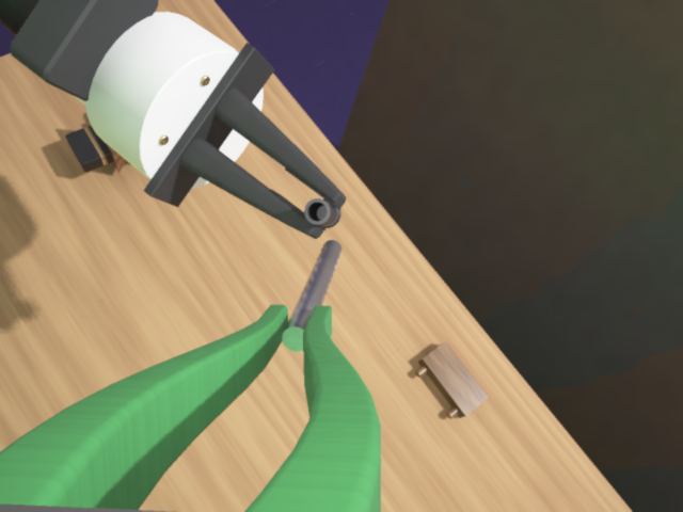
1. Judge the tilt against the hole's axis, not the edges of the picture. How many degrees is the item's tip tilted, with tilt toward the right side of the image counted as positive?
2.9°

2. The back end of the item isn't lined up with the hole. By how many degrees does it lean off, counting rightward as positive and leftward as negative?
-2.9°

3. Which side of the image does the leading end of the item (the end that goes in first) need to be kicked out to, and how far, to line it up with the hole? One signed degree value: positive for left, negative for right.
2.9°

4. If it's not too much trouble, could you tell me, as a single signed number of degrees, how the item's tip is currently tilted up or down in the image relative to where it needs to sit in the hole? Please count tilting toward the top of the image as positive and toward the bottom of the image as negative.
+17.7°

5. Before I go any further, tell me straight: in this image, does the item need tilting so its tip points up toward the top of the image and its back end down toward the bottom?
No

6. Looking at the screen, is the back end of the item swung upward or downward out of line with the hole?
downward

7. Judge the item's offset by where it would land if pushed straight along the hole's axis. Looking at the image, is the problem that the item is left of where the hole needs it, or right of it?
It's right of it.

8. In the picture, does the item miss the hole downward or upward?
It misses downward in the picture.
